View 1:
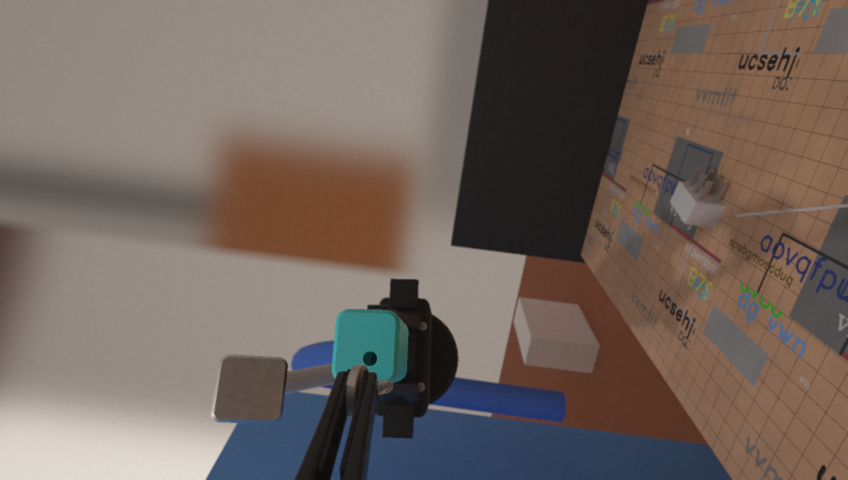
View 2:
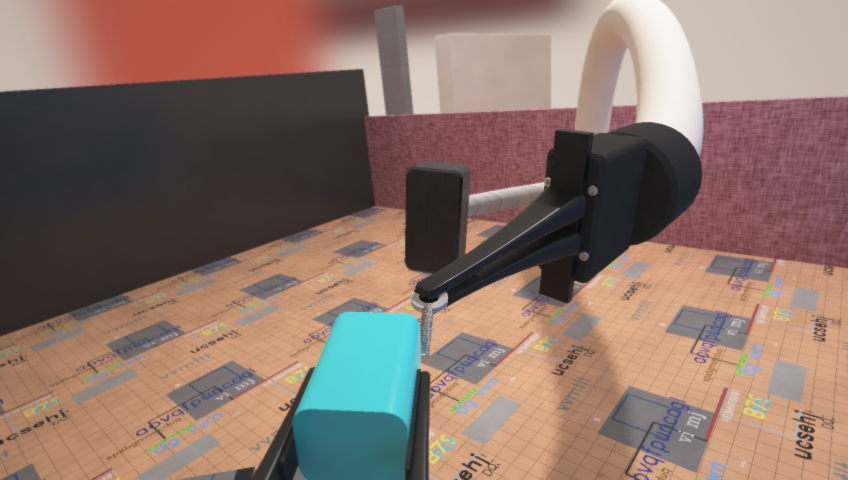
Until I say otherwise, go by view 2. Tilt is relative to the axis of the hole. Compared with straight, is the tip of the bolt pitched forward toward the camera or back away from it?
The tip is pitched back away from the camera.

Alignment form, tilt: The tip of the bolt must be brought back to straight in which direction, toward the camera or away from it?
The tip must be brought back 8° toward the camera.

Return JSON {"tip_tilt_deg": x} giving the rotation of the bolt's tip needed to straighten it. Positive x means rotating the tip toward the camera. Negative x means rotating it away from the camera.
{"tip_tilt_deg": 8}

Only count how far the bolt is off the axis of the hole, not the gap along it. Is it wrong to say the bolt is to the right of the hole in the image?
No

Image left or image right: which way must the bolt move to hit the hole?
Image left

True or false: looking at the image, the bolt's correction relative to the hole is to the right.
False

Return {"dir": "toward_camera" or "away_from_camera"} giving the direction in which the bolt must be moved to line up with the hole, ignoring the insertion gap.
{"dir": "toward_camera"}

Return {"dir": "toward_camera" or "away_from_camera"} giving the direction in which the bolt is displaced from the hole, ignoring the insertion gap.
{"dir": "away_from_camera"}

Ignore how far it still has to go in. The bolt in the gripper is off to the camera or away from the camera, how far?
Away from the camera, 5.3 mm.
